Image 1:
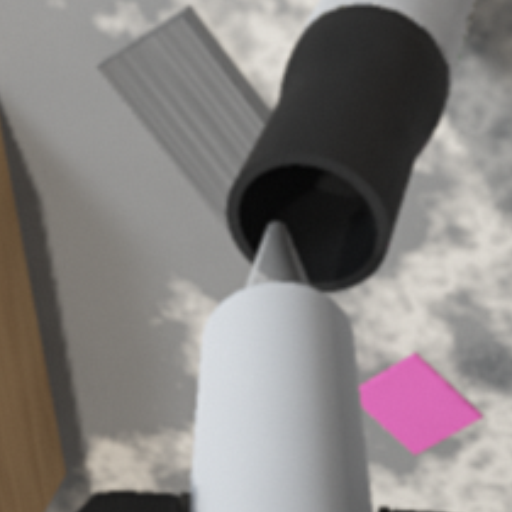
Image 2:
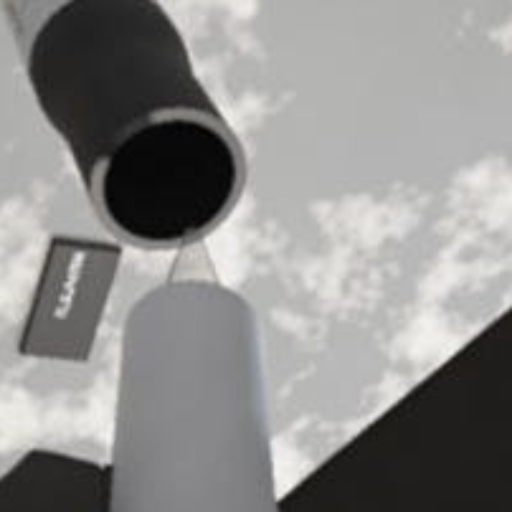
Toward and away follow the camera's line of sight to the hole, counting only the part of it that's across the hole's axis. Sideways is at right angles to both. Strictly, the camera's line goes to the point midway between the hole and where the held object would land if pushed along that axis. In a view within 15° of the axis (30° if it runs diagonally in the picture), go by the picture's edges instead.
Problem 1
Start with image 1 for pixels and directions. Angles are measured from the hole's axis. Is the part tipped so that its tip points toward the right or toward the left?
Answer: Its tip points toward the left.

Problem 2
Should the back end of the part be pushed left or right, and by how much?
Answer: Left, 13.9°

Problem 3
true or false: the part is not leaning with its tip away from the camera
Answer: false

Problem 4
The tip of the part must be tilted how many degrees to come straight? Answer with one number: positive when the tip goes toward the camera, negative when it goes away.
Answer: +8.1°

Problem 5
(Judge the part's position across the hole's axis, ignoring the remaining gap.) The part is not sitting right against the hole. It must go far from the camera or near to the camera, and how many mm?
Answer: Far from the camera, by 3 mm.

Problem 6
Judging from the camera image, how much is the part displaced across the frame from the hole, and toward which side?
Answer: 3 mm toward the left

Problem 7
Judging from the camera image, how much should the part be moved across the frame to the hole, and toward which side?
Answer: 3 mm toward the right

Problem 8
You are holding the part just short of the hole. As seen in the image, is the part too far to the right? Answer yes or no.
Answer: No
